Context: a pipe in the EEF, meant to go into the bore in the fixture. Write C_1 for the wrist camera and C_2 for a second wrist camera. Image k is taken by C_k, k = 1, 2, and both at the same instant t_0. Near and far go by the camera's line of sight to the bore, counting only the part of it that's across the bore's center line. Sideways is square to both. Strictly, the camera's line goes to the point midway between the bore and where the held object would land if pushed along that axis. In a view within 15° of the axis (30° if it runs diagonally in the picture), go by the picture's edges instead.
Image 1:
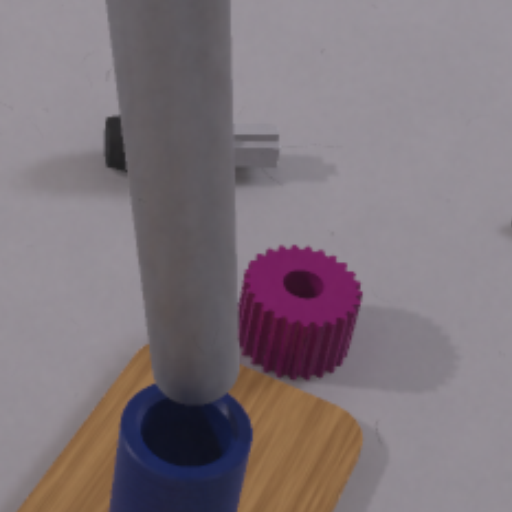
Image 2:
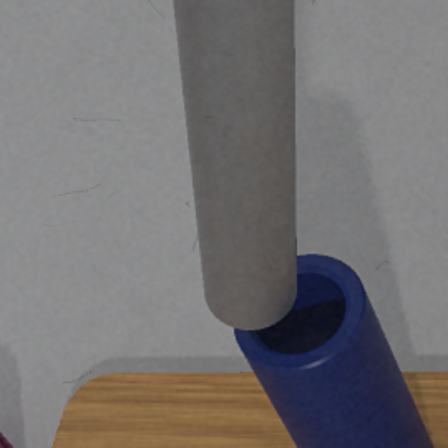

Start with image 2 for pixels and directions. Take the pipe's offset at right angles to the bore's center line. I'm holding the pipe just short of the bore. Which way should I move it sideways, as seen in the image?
Right.
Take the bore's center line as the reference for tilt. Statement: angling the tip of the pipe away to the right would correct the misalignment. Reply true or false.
true
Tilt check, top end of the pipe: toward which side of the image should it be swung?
Left
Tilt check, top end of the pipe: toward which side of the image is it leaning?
Right
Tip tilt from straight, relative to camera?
11° away from the camera.
